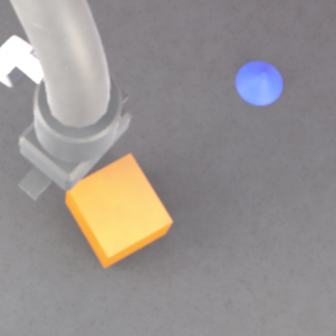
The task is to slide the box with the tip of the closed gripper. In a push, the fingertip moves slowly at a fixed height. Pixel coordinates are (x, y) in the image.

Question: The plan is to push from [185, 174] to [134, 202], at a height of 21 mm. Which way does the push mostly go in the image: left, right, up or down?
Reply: left

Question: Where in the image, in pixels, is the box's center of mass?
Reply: [117, 211]

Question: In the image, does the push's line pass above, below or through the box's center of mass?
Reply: Through it

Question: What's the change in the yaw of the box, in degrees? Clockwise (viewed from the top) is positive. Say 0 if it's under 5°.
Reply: 0
